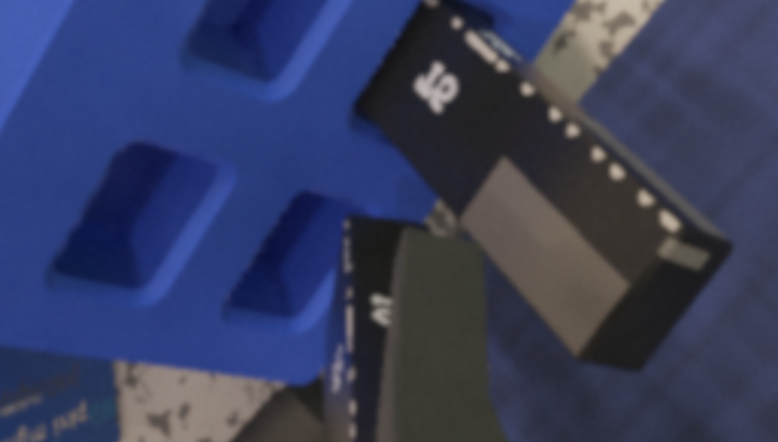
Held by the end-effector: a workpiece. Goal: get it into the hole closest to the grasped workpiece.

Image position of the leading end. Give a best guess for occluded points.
(377, 278)
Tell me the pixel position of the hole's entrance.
(303, 264)
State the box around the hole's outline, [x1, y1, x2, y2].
[227, 195, 377, 327]
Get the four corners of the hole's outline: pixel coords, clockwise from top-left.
(304, 195), (377, 216), (302, 327), (227, 313)
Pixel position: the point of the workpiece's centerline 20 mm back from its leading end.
(383, 348)
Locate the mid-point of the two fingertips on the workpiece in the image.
(405, 355)
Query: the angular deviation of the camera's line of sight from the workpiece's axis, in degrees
27°
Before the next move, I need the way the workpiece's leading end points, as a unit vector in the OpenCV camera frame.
[-0.12, -0.35, 0.93]
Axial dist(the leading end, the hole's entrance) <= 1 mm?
No
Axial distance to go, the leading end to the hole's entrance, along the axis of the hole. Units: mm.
15 mm
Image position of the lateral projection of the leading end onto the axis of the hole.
(345, 327)
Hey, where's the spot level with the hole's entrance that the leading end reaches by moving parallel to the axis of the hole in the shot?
(333, 218)
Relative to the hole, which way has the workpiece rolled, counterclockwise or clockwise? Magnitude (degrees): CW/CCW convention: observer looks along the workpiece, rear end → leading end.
Counterclockwise, 22°
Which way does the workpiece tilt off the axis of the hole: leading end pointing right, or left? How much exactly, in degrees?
Right, 14°
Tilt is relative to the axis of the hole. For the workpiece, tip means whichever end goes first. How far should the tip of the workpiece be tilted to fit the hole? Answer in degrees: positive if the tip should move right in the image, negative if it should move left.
-14°
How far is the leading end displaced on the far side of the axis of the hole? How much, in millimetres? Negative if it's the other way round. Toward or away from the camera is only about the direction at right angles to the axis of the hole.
-5
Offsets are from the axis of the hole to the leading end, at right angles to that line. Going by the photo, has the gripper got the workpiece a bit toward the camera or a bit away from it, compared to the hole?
A bit toward the camera, 5 mm.
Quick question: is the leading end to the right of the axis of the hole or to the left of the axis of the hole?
Right
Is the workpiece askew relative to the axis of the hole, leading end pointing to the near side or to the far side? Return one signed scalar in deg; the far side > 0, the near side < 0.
+26
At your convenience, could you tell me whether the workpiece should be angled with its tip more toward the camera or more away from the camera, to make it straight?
Toward
